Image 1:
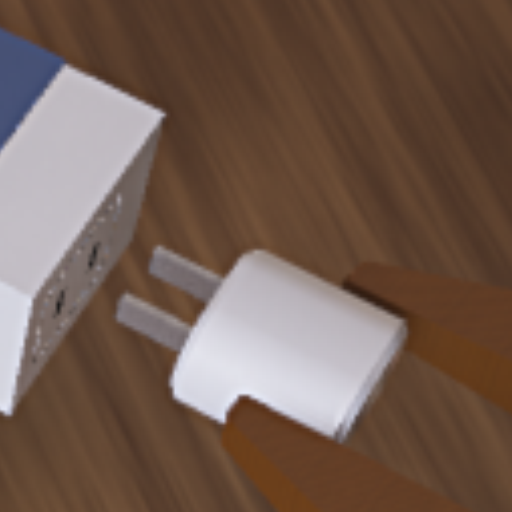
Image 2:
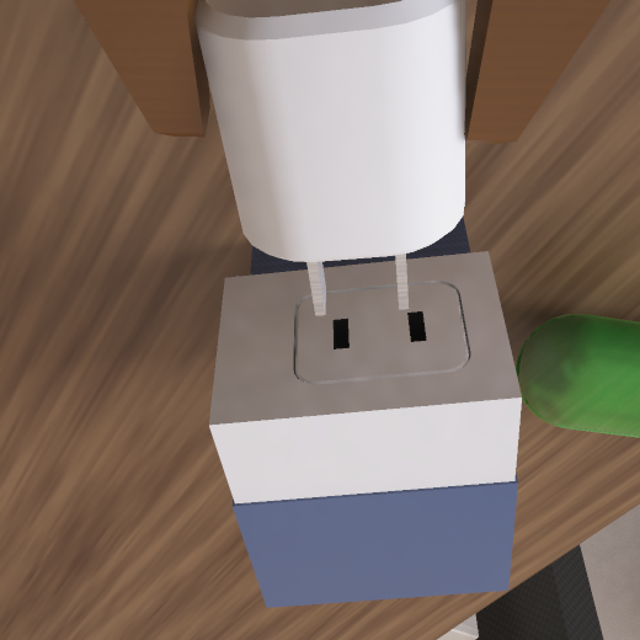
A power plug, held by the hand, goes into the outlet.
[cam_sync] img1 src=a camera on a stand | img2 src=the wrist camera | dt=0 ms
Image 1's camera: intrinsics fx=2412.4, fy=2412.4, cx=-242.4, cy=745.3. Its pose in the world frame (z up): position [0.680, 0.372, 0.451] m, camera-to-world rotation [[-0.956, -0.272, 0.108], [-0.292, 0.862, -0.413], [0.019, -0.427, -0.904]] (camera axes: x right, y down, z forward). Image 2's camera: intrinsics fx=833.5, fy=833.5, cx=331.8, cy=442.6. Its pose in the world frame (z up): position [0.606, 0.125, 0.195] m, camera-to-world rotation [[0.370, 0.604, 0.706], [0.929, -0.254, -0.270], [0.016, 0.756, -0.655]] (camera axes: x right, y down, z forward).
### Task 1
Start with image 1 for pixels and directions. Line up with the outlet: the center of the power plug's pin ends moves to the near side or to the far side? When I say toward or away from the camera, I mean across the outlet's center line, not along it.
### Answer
far side
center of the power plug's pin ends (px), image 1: (135,281)
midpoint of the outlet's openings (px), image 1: (76,279)
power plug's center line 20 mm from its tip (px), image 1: (234,332)
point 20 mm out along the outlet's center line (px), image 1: (173,329)
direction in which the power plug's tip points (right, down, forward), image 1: [-0.84, -0.49, 0.21]
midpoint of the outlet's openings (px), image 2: (378,330)
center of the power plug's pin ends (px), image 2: (362,300)
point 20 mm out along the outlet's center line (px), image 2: (369,229)
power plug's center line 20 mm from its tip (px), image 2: (349,186)
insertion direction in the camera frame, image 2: [0.11, 0.65, 0.75]
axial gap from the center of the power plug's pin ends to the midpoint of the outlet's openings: 10.3 mm
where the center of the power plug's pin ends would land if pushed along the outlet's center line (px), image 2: (367,349)
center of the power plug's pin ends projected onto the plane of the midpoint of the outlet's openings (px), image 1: (85,256)
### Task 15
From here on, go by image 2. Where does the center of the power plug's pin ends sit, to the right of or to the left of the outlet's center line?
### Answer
left
